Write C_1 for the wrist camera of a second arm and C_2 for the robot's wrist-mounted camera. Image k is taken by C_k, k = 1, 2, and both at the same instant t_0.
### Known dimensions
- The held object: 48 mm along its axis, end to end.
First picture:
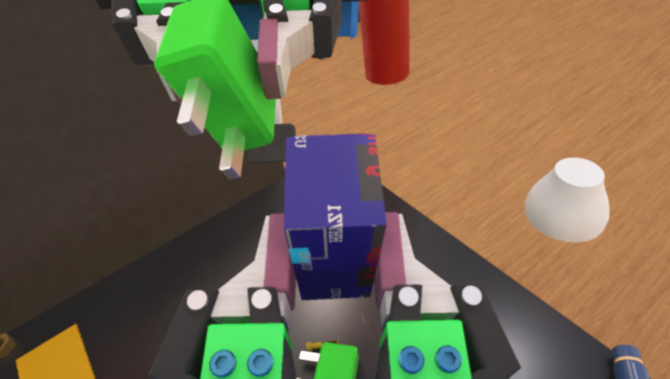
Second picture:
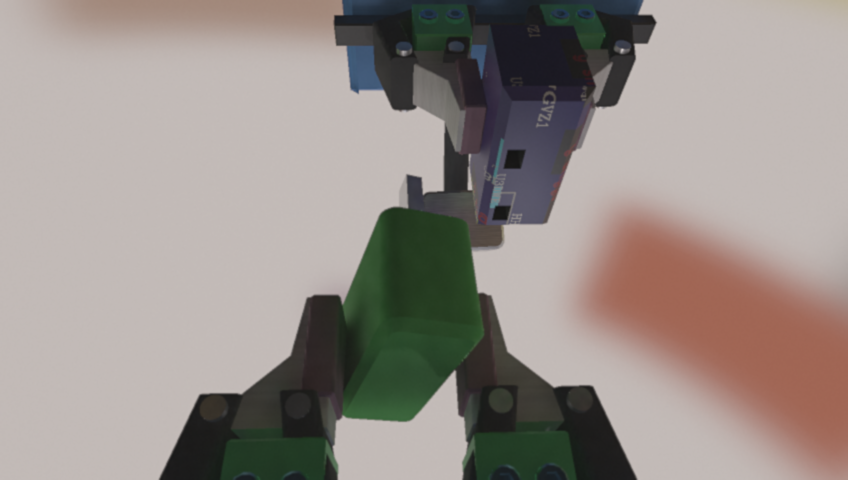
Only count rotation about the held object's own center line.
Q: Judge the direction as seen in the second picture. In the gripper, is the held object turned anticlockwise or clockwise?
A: clockwise

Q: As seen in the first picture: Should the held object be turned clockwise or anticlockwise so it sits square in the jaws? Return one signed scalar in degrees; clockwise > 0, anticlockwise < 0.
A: 17

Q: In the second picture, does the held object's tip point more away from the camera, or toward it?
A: away

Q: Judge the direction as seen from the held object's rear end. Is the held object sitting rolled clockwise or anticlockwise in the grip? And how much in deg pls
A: 17 degrees clockwise
